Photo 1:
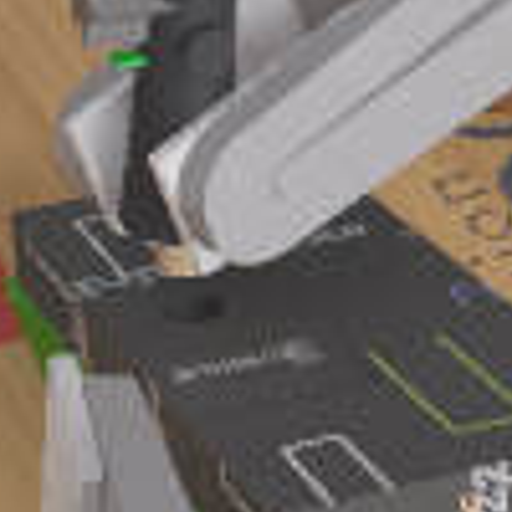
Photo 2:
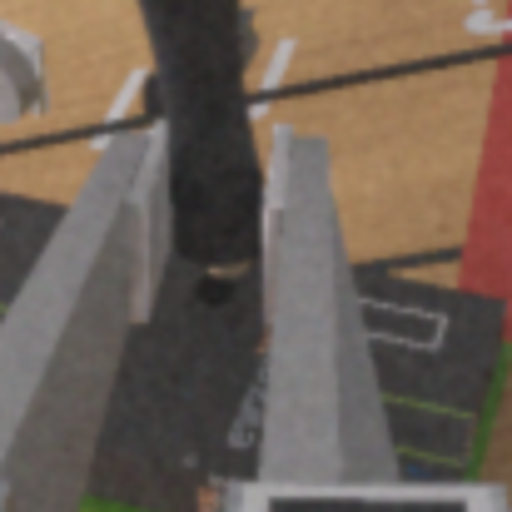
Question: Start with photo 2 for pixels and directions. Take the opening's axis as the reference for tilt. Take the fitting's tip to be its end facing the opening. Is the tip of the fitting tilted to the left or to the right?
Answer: The tip is tilted to the right.
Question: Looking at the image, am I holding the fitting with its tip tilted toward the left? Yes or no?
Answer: No
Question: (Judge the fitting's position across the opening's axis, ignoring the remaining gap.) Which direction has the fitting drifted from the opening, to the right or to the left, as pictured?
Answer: It has drifted to the right.
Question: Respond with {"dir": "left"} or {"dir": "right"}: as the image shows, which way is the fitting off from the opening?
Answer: {"dir": "right"}
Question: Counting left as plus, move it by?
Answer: 1.6 mm
